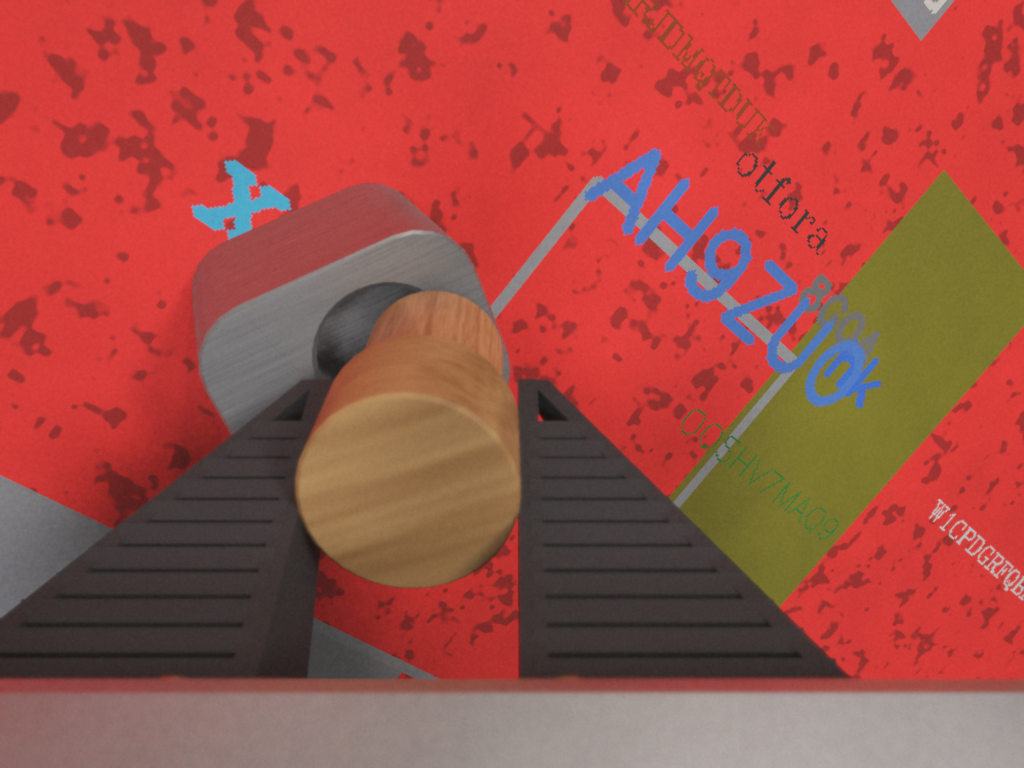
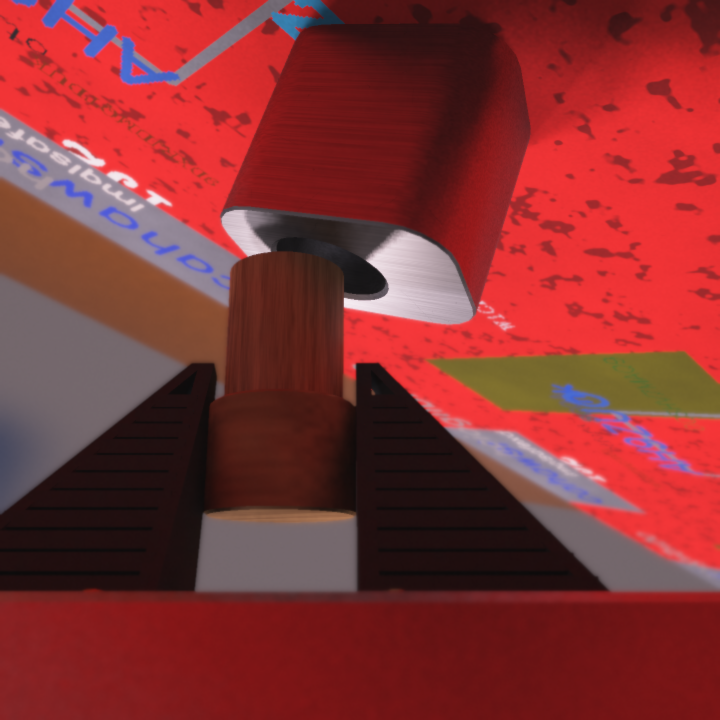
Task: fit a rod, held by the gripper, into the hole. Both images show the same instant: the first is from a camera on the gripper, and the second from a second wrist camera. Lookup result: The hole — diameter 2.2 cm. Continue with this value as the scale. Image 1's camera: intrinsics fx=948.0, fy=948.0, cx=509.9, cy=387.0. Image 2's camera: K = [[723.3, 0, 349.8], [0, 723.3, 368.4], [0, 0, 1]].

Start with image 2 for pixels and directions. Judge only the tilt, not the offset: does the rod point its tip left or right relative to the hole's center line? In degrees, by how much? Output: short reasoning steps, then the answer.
Tip at [287, 276]
30 mm back along its center line: [283, 431]
If it were straight, that would be at [230, 423]
The difference has a component of 52.6 px right
At about 5.63 px/mm, that's 52.6 / 5.63 = 9.3 mm
Its tail end leans asin(9.3 / 30) = 18° that way, so its tip points left
Answer: left, 18°

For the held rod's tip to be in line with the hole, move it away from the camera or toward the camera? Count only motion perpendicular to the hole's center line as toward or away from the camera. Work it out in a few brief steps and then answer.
Image 2: tip at [287, 276], hole at [329, 270]
Image 1: tip at [435, 355], hole at [386, 353]
Let g be the gap along the axis, d the offset away from image 2's camera, and s the offset to the right in image 2
s ≈ -7.0 mm
In image 2 it looks 3.8 mm out along the axis: 0.93 g + 0.38 d + 0.01 s = 3.8
In image 1 it looks 4.2 mm out along the axis: 0.4 g - 0.73 d - 0.55 s = 4.2
Solving: g = 3.6 mm, d = 1.5 mm
Answer: toward

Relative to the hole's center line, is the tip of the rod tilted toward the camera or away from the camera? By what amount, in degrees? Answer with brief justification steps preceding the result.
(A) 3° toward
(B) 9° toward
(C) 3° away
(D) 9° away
If it were straight, the rod would be seen about 69° from end-on
It's seen about 66° from end-on
Its tail end leans 69 - 66 = 3° toward the camera, so its tip points away from the camera
Answer: C

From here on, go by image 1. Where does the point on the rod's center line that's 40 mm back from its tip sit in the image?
[411, 476]

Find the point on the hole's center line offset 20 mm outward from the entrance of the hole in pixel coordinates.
[415, 401]

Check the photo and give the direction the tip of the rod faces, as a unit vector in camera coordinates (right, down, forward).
[0.00, -0.40, 0.92]

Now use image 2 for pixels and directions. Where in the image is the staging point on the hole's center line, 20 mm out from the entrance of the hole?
[293, 366]

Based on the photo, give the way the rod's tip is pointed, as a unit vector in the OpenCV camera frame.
[0.00, -0.96, 0.29]

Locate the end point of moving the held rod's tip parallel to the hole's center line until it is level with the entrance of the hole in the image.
[293, 260]

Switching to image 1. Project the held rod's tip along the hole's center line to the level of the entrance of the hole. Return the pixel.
[430, 347]
